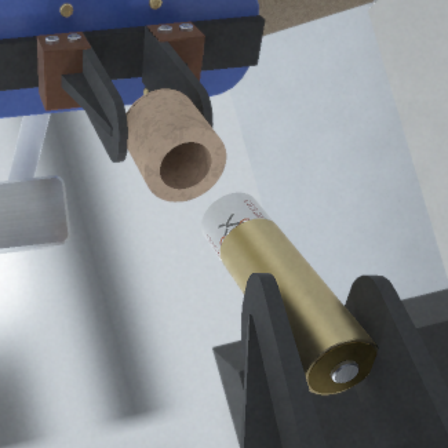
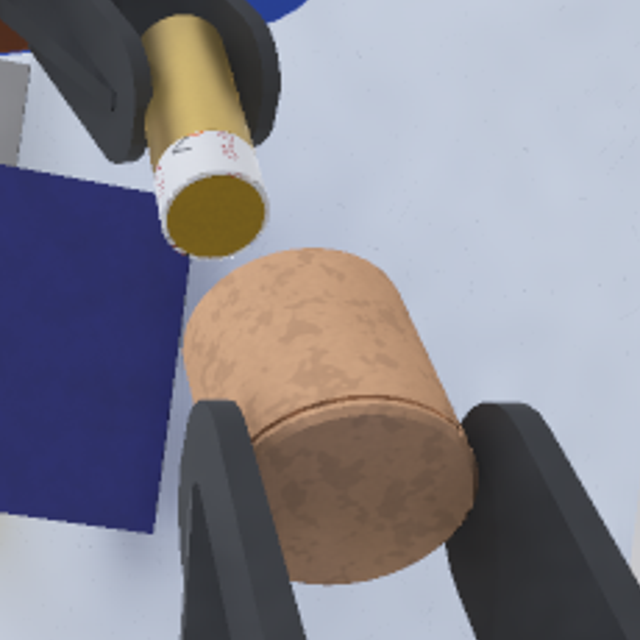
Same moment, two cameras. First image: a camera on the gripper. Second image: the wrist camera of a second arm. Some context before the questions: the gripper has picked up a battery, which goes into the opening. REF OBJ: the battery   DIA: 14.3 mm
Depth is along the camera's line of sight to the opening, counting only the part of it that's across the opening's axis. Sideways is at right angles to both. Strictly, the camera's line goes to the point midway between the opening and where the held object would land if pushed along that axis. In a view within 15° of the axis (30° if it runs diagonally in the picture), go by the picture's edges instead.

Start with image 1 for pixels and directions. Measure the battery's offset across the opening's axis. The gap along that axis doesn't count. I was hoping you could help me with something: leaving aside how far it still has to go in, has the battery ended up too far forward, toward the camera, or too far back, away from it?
forward

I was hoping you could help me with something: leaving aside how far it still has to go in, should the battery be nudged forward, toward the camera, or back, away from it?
back

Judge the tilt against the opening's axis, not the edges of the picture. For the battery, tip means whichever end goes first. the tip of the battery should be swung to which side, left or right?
right

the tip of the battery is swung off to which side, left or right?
left

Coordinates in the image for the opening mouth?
(185, 166)

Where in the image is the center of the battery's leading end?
(229, 217)

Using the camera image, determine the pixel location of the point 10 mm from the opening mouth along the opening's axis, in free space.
(197, 184)

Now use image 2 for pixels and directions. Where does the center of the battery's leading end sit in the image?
(215, 217)

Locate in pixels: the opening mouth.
(292, 338)

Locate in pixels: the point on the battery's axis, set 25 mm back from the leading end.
(195, 129)

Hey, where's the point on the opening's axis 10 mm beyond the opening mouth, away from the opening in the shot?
(274, 287)

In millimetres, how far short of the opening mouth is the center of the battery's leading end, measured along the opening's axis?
36 mm

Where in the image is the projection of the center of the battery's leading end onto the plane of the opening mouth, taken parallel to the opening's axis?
(266, 383)

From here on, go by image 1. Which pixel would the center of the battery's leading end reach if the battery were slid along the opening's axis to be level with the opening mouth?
(181, 146)

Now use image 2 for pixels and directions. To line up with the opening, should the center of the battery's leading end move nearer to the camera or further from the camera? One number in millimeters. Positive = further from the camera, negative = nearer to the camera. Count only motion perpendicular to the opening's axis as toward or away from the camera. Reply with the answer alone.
-5

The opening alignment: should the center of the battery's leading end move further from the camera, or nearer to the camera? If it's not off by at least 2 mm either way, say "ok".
nearer
